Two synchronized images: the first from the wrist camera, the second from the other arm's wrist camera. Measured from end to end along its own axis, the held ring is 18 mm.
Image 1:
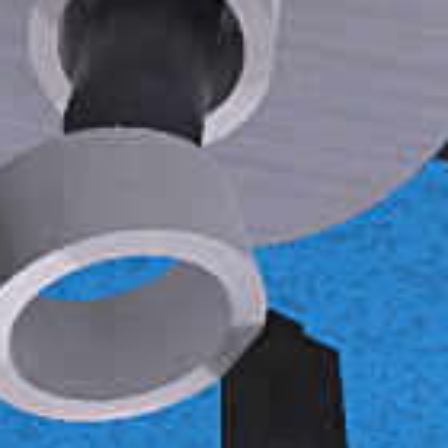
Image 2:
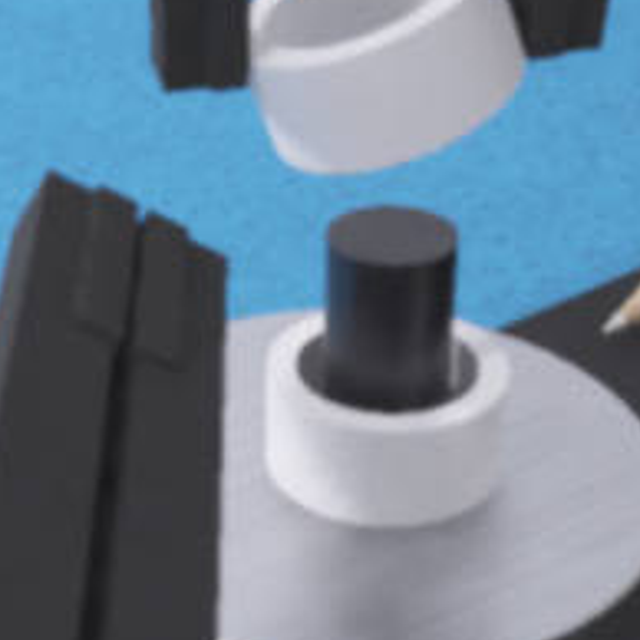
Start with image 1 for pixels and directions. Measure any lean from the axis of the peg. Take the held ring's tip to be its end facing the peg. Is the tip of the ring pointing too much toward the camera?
Yes
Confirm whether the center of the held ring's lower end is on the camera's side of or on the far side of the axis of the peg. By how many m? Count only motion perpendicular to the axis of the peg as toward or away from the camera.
far side, 0.0026 m
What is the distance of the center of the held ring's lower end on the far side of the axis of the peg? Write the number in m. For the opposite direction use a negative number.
+0.0026
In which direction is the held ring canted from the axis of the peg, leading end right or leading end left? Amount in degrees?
left, 20°
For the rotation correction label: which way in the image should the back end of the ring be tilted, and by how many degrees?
Left, 20°
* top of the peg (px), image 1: (132, 133)
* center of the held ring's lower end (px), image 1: (96, 230)
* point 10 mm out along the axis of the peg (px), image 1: (123, 172)
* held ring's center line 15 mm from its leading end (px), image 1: (117, 313)
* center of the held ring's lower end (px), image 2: (397, 99)
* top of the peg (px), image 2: (392, 233)
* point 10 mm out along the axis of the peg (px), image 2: (394, 174)
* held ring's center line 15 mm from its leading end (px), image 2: (365, 12)
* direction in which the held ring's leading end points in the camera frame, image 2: [0.38, 0.77, 0.51]
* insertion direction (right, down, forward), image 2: [0.02, 0.87, 0.50]
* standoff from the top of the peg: 0.0208 m
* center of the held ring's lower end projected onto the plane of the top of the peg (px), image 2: (393, 224)
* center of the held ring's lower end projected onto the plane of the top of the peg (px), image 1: (115, 144)
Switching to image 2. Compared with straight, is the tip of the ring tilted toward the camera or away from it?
The tip is tilted 6° away from the camera.
